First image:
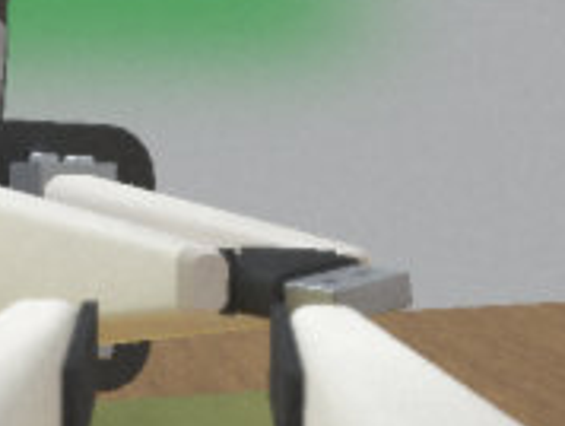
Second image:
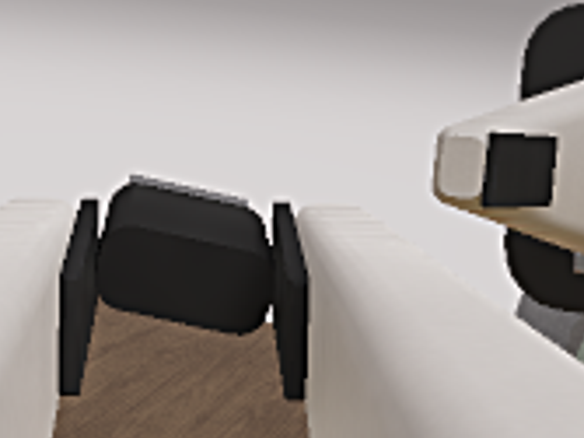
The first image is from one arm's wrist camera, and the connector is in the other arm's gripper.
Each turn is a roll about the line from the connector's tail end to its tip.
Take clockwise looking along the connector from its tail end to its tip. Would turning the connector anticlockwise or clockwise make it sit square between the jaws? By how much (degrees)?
anticlockwise, 11 degrees
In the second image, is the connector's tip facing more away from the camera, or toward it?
away
